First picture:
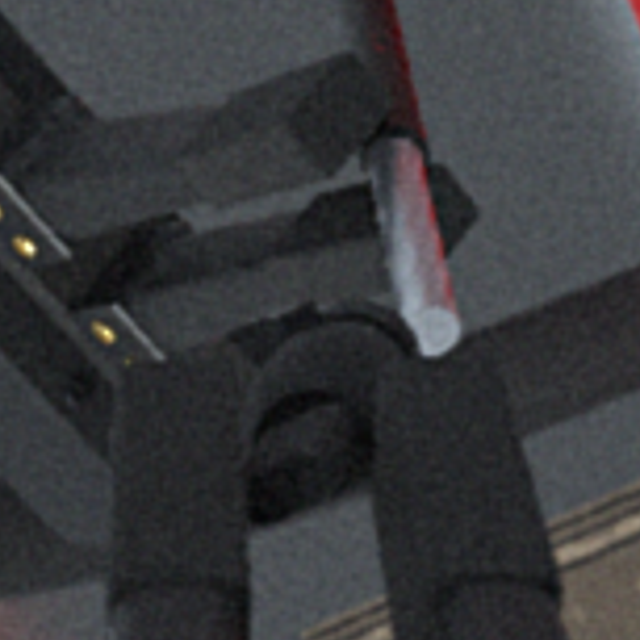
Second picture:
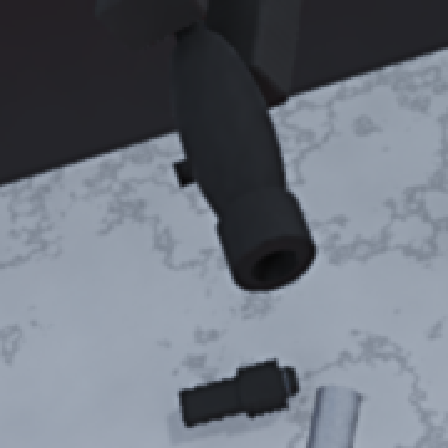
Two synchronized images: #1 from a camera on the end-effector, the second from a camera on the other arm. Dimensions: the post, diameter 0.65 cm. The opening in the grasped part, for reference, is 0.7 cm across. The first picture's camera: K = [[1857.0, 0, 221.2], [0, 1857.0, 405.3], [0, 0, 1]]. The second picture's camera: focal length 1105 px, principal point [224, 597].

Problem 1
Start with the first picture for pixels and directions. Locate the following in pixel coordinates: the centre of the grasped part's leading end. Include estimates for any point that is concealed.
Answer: [359, 361]

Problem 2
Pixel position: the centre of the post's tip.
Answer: [429, 332]

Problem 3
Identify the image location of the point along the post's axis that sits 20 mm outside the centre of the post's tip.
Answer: [453, 446]

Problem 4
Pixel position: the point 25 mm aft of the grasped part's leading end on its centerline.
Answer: [330, 411]

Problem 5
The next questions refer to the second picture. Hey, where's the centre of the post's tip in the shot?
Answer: [338, 394]

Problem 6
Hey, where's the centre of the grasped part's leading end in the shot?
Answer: [275, 266]

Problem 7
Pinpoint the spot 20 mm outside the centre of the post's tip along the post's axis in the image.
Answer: [362, 265]

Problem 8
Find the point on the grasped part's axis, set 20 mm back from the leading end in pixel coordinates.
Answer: [234, 154]

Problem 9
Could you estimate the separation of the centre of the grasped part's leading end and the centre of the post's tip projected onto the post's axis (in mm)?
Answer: 16.2 mm

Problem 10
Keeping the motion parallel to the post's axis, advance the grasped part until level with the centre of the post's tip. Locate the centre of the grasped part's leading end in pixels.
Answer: [254, 372]

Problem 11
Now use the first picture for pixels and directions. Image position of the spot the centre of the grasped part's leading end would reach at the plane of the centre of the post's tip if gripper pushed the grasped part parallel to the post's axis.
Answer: [346, 272]

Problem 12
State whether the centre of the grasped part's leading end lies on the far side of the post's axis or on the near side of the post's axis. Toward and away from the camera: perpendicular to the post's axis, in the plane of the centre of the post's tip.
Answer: near side

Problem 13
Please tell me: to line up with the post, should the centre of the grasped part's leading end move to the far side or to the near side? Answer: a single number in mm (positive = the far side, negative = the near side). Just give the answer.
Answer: +9.7

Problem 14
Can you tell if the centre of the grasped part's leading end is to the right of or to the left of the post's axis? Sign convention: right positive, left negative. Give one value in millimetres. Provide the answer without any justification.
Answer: -7.7

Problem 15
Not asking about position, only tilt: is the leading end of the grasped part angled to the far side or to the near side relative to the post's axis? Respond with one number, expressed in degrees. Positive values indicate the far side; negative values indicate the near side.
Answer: +28

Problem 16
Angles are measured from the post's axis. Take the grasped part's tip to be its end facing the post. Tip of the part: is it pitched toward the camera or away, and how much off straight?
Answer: Away, 28°

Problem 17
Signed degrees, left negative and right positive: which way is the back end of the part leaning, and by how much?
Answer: -6°

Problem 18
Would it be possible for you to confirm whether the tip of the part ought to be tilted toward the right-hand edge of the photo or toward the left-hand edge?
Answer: It ought to be tilted toward the left-hand edge.

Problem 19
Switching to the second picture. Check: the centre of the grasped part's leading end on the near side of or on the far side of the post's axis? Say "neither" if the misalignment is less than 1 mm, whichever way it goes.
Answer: near side

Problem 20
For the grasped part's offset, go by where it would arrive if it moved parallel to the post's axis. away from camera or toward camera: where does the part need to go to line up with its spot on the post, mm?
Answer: away from camera, 2.3 mm

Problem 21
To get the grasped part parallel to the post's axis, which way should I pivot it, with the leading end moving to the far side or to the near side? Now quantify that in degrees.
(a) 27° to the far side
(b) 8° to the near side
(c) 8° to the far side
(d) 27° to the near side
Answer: c
